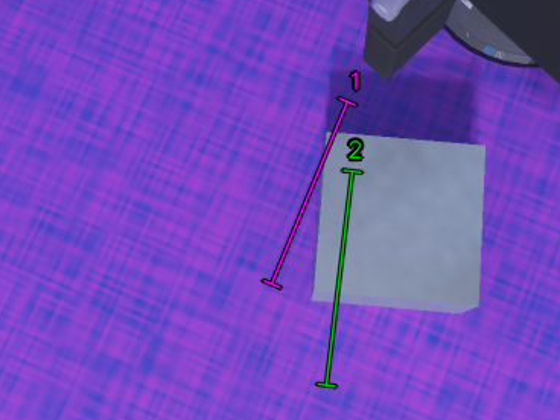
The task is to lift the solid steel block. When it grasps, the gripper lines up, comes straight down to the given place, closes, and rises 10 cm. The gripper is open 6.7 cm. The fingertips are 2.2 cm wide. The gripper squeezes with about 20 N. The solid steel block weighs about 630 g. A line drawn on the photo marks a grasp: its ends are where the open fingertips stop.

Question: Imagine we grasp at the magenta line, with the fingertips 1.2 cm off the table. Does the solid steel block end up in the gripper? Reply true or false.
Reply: false
